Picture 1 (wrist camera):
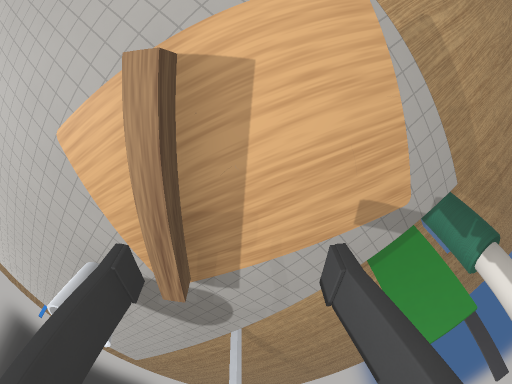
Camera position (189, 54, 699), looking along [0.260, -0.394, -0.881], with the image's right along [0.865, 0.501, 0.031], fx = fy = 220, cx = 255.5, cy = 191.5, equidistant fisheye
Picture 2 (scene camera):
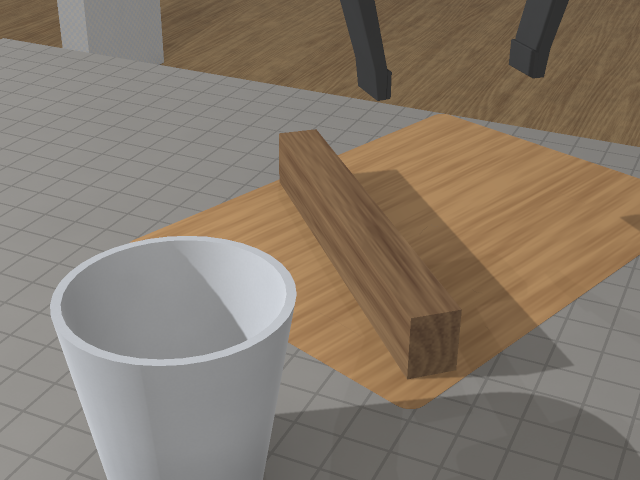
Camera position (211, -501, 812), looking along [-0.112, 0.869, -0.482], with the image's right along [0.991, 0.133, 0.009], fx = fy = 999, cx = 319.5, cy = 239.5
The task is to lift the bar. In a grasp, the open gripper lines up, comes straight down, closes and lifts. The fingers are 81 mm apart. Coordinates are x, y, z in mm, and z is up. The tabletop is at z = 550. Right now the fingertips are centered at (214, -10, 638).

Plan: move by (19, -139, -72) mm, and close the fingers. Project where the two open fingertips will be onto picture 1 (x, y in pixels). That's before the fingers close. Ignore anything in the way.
(157, 294) and (230, 299)

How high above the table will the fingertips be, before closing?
16 mm

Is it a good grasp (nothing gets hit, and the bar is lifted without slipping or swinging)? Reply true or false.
false
